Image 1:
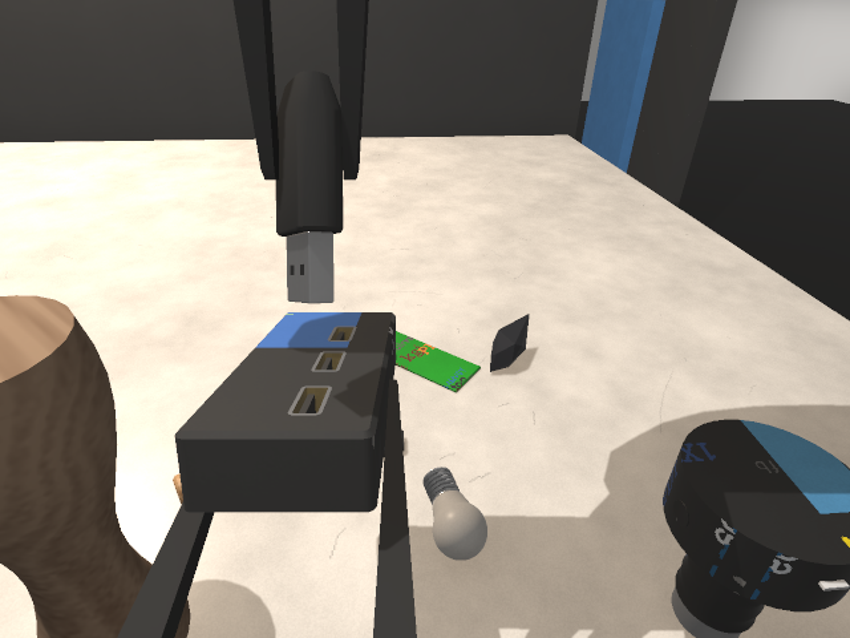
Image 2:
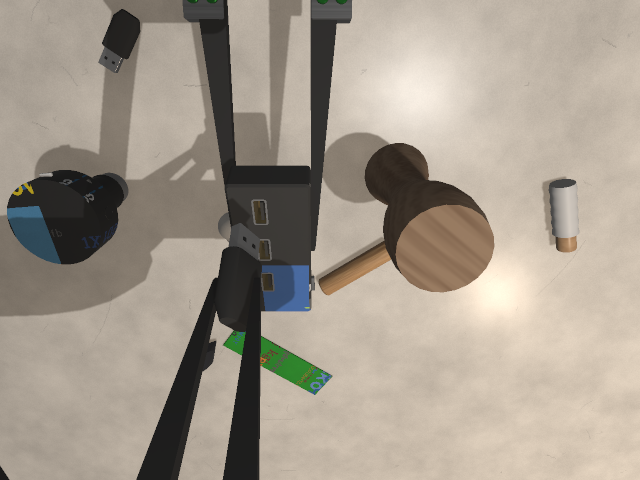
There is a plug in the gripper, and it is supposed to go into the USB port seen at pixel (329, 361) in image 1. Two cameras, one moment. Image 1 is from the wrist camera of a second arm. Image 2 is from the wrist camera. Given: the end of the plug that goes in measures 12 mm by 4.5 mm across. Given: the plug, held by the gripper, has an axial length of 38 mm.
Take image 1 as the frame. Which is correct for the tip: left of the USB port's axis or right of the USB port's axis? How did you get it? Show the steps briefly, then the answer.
Tip at (309, 302), USB port at (329, 361)
Gap along the axis ≈ 22.2 mm
Pushed straight in, it lands at (316, 416)
Its miss has a component of 15.8 px left
Scale that way ≈ 4.73 px/mm
Offset = 15.8 / 4.73 = 3.3 mm
So: Left

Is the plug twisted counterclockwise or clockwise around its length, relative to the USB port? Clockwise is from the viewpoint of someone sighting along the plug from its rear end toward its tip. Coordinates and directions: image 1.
Counterclockwise

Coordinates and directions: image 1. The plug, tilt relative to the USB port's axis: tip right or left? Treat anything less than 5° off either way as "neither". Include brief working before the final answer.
Tip at (309, 302)
30 mm back along its center line: (307, 130)
If it were straight, that would be at (300, 123)
The difference has a component of 6.5 px right
At about 6.06 px/mm, that's 6.5 / 6.06 = 1.1 mm
Its rear end leans asin(1.1 / 30) = 2° that way, so its tip points left
So: neither

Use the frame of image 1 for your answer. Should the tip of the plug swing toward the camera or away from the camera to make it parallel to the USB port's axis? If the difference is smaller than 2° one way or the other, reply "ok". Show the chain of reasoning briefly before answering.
If it were straight, the plug would be seen about 76° from end-on
It's seen about 88° from end-on
Its rear end leans 88 - 76 = 12° away from the camera, so its tip points toward the camera
So: Away

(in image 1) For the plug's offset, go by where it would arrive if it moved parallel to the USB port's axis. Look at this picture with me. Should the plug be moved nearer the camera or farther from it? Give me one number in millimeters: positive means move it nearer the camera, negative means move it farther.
-29.7 mm

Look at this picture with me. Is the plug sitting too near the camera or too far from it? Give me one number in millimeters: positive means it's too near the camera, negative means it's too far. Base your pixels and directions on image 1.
+29.7 mm

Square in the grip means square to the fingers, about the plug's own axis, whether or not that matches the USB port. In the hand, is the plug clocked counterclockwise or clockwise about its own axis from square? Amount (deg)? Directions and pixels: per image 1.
Counterclockwise, 32°

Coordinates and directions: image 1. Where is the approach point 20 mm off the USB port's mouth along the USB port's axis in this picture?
(325, 280)

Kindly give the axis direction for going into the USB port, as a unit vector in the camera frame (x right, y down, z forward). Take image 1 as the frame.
[0.00, 0.97, 0.26]

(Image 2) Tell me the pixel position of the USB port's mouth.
(264, 250)

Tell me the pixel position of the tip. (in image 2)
(246, 232)

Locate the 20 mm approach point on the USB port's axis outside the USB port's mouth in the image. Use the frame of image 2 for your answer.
(259, 281)

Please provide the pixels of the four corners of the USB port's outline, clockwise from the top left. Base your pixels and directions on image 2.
(257, 240), (268, 240), (270, 259), (260, 259)

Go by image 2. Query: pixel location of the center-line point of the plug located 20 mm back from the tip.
(240, 277)

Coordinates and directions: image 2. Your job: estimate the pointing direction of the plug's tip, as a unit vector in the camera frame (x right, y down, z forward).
[-0.01, -0.79, 0.61]

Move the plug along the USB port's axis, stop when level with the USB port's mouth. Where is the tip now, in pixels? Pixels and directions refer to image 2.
(252, 198)
